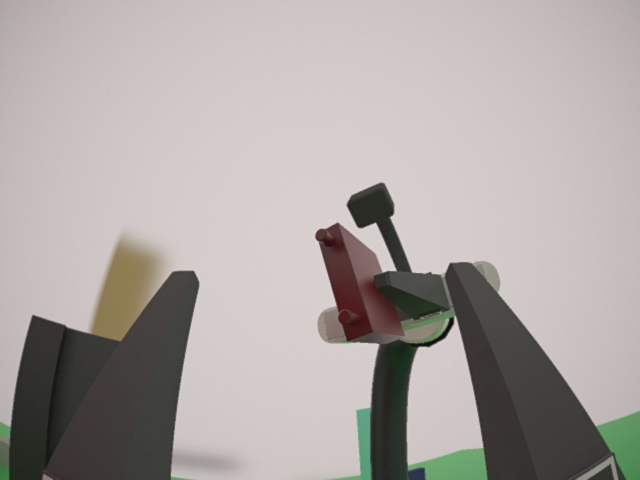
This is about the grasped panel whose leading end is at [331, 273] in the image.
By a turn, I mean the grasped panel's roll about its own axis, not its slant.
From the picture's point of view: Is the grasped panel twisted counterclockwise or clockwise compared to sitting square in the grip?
Counterclockwise
